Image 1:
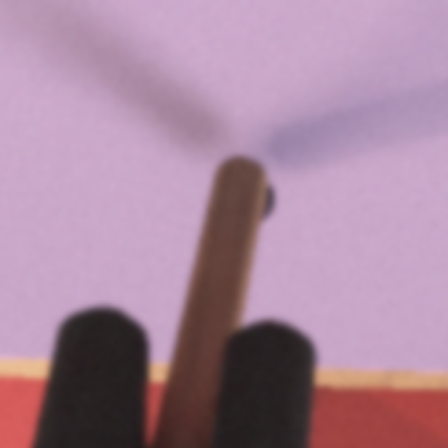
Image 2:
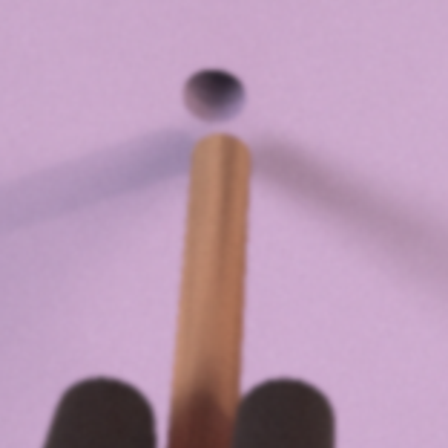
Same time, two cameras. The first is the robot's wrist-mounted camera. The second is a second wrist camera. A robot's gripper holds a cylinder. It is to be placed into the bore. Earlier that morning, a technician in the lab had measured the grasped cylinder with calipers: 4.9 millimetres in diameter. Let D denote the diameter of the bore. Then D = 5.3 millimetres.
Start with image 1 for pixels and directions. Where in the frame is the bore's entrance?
[247, 199]
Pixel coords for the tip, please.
[240, 180]
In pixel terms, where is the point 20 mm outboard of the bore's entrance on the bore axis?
[224, 340]
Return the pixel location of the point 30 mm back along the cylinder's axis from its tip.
[195, 399]
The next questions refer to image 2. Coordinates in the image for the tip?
[221, 157]
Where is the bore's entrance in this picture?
[214, 96]
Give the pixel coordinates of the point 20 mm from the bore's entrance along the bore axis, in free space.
[197, 260]
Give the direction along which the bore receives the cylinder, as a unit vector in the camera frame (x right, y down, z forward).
[0.01, -0.72, 0.70]
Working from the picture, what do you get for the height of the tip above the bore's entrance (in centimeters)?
0.3 cm
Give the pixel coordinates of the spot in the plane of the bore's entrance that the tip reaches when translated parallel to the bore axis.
[223, 134]
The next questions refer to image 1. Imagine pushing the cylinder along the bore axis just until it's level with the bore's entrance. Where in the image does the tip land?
[244, 162]
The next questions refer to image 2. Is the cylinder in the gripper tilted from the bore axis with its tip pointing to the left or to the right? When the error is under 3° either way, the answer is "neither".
neither
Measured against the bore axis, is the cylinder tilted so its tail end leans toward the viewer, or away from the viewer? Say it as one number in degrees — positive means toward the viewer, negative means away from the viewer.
-1
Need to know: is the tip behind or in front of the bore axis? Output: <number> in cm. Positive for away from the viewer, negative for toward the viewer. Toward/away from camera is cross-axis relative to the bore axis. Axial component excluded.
+0.4
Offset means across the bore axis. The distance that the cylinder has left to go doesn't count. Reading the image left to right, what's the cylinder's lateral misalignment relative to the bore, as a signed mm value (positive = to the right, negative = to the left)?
+1 mm
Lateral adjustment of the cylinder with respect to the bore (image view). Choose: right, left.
Left
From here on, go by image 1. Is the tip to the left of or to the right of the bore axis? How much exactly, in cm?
Left, 0.1 cm
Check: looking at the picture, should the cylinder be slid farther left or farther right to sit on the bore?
Farther right
